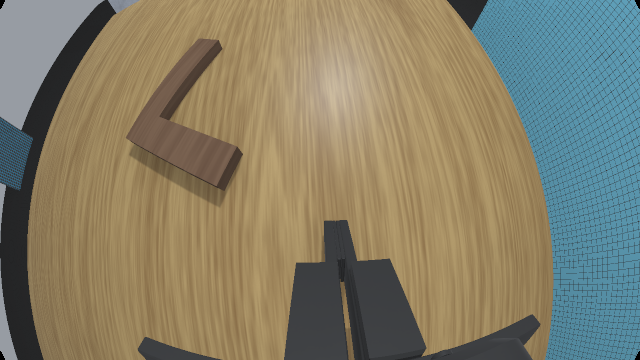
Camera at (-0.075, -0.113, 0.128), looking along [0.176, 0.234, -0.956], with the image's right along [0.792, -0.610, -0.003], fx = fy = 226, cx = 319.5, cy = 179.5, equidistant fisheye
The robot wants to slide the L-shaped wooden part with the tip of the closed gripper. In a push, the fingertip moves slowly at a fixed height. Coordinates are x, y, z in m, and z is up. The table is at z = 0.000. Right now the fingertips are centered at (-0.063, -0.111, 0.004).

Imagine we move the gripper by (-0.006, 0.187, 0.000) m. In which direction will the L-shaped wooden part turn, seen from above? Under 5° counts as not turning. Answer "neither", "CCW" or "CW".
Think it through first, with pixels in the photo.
The push goes from (335, 231) to (198, 58).
In the photo, it goes mostly up.
The center of mass is at (177, 109).
The push's line passes right of the center of mass.
Pushing up, right of the center of mass, turns it counterclockwise.
Answer: CCW

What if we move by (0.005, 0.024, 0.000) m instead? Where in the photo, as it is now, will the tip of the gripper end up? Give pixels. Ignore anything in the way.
(317, 192)
